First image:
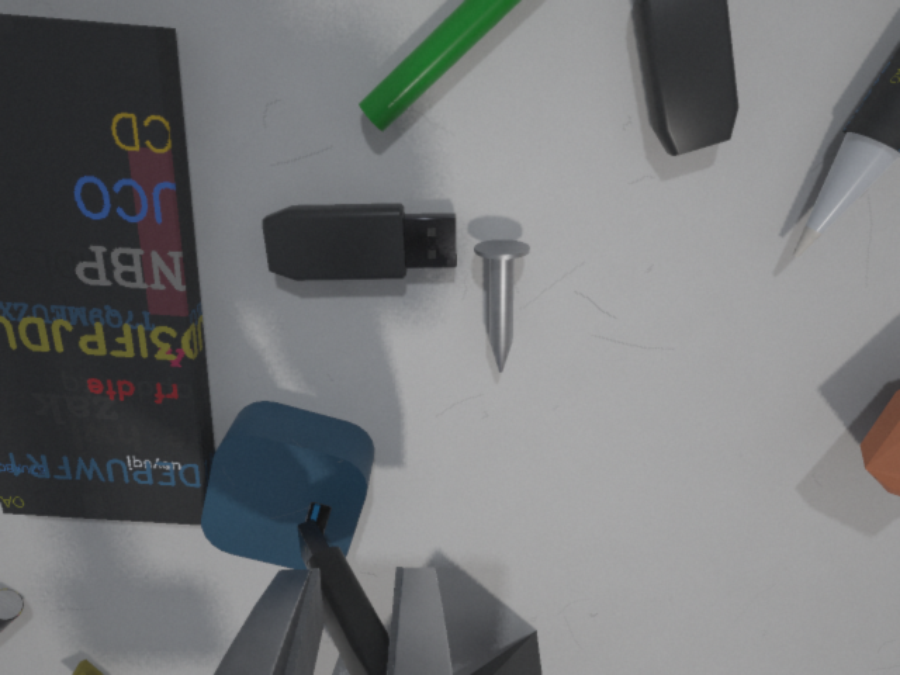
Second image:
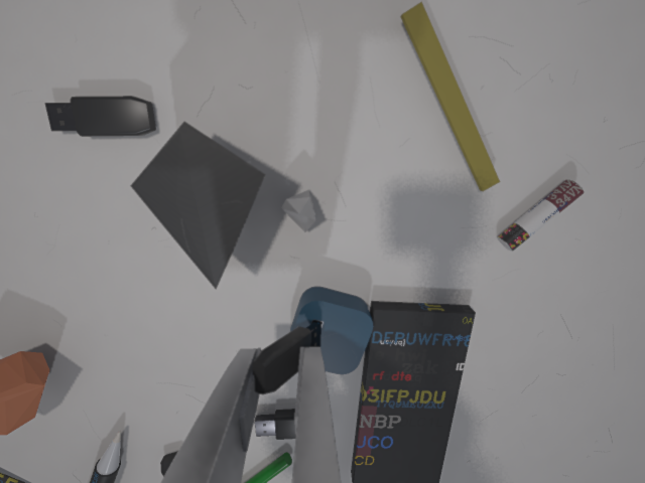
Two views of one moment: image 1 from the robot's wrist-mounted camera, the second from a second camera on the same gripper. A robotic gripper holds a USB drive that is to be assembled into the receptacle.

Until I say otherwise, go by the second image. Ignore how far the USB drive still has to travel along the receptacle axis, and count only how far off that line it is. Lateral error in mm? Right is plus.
1 mm
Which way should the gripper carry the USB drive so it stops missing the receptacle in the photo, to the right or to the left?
It should carry it to the left.
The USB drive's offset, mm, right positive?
1 mm
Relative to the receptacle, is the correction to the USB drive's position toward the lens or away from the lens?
Away from the lens
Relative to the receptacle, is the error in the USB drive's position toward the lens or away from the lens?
Toward the lens
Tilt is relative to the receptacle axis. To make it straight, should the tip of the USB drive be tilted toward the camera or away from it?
The tip should be tilted 9° toward the camera.
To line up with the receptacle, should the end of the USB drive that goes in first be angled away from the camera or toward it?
toward
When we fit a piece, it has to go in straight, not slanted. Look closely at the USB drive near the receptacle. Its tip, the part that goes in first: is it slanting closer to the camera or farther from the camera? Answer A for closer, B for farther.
B
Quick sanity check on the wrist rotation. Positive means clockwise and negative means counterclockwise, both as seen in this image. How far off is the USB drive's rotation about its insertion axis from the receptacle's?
-18°
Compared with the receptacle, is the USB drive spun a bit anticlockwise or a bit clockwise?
anticlockwise
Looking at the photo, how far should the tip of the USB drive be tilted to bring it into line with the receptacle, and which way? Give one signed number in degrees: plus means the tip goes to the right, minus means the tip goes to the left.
-32°
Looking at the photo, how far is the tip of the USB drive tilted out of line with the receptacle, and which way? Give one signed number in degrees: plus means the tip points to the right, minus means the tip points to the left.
32°
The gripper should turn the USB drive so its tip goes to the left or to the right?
So the tip goes to the left.
